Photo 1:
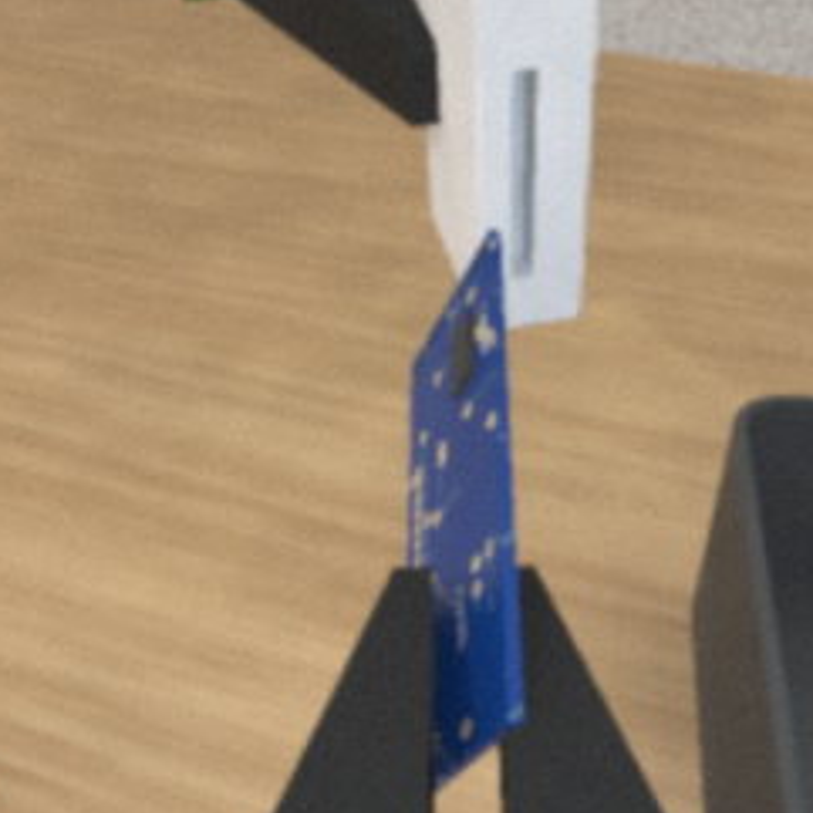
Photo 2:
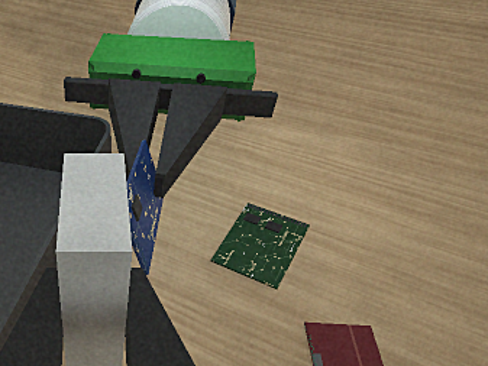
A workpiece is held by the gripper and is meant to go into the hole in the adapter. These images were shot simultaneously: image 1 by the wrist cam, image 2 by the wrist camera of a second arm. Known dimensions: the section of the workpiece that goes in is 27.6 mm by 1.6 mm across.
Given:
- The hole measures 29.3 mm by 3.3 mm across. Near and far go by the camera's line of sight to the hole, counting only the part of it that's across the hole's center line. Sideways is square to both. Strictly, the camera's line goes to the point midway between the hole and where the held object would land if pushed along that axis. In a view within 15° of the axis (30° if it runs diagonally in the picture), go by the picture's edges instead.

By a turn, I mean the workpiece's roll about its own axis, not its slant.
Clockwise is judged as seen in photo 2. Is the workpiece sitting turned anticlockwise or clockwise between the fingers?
Anticlockwise
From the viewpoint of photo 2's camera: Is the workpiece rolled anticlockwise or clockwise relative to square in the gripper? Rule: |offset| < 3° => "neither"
Anticlockwise
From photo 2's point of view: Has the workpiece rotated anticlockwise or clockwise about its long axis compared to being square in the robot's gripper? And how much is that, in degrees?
Anticlockwise, 24°
